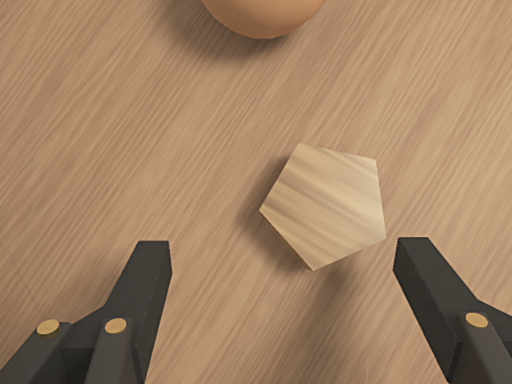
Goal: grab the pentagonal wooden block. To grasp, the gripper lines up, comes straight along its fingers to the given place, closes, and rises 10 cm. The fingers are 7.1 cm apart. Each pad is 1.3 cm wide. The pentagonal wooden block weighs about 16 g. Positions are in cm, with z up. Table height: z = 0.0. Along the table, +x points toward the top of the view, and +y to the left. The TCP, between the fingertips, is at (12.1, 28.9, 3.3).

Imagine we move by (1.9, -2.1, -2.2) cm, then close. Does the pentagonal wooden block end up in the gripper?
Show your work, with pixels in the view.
Open fingertips: (239, 205) and (428, 203)
Their height above the table: 1.1 cm
Way in: clear.
The fingers overlap it by 1.4 cm from their tips.
Width at the pads: 4.4 cm
Once gripped, the pads press on it head-on.
Weight: about 16 g
Center of mass: (322, 206)
The pads can hold that.
Answer: Yes
